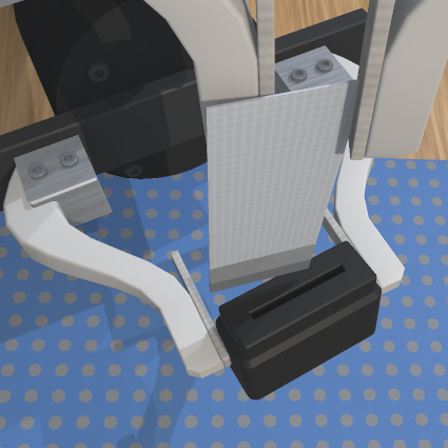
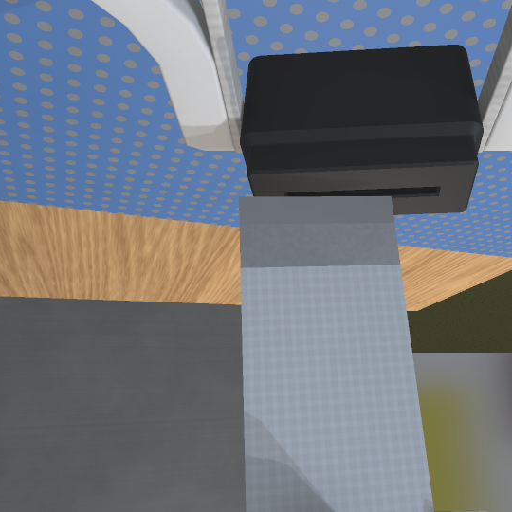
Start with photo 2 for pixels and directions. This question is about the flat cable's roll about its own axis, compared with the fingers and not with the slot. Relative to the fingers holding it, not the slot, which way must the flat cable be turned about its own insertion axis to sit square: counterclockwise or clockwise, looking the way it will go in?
Clockwise
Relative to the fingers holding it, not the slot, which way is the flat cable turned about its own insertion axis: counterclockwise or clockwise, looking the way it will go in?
Counterclockwise
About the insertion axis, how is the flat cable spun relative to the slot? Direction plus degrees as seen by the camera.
CW 12°
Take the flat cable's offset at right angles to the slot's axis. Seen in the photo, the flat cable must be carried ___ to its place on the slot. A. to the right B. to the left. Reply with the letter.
A
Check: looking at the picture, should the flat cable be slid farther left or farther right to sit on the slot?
Farther right
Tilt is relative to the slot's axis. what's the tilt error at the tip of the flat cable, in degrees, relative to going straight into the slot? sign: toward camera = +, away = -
+11°
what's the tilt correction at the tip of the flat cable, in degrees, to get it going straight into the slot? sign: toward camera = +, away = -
-11°
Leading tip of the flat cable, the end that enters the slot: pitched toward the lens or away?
Toward the lens
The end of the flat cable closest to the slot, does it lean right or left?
It leans left.
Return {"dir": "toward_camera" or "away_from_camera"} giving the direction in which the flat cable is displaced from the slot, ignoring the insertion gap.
{"dir": "toward_camera"}
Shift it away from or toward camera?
Away
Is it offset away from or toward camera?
Toward
